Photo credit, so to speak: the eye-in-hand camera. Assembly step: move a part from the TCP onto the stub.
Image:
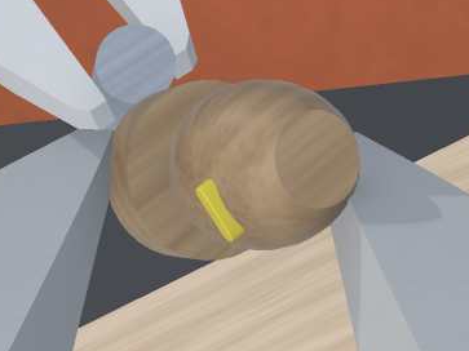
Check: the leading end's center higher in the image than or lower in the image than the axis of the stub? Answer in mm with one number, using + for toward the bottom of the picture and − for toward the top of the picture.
15.0
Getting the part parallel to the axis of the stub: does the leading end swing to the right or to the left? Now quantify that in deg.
right, 15°
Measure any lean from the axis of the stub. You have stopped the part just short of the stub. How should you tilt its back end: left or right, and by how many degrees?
Left, 15°
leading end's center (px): (184, 170)
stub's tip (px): (136, 63)
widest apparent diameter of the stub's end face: 80 px
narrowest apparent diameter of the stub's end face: 79 px
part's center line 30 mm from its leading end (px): (291, 160)
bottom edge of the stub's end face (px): (135, 103)
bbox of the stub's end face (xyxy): [95, 24, 175, 103]
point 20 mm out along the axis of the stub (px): (148, 38)
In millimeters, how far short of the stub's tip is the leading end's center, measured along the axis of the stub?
Unclear from nearly end-on: roughly 0 to 9 mm. A side view would settle it.
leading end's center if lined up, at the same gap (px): (137, 60)
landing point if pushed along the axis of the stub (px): (181, 171)
